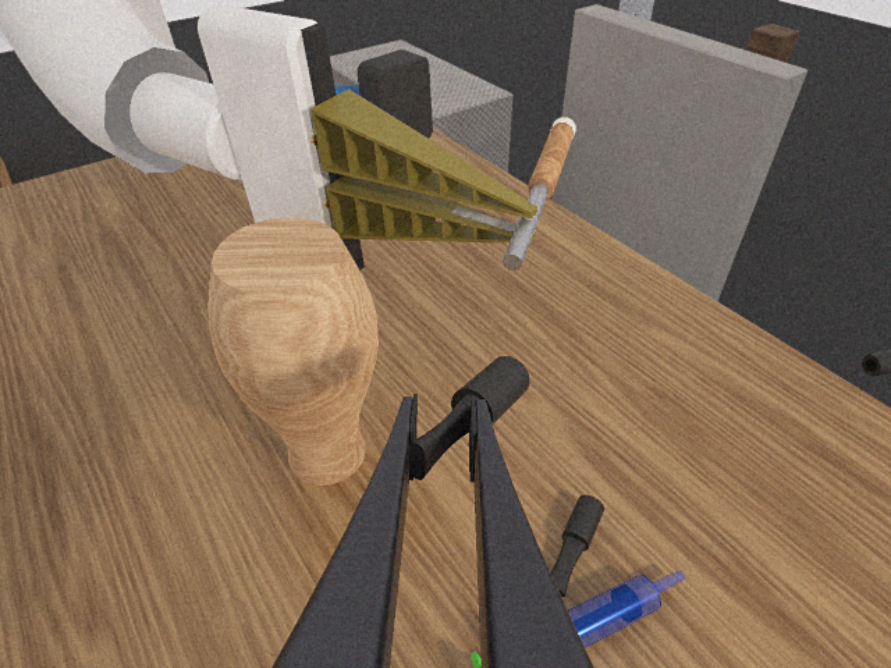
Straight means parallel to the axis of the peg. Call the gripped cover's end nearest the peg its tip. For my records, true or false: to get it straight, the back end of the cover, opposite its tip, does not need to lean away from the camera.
False
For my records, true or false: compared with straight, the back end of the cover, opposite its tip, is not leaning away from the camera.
True
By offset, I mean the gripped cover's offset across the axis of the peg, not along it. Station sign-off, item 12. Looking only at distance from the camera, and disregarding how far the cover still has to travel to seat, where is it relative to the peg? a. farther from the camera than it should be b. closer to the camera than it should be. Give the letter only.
b
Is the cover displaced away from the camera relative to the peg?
No
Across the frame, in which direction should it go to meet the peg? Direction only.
left
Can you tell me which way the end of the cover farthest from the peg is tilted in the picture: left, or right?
Left
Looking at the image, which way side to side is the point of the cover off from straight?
Right
